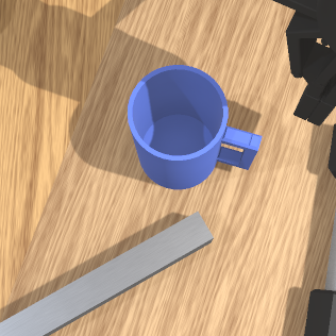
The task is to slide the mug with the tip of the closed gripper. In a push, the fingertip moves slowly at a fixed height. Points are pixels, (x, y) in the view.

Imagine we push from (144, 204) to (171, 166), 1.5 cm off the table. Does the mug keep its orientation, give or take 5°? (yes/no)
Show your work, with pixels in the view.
In the view, it goes mostly up.
The center of mass is at (185, 138). Projected to the push's height, it's at (185, 146).
The push's line passes through the center of mass.
Pushing up, through the center of mass, slides it with almost no turn.
Answer: yes
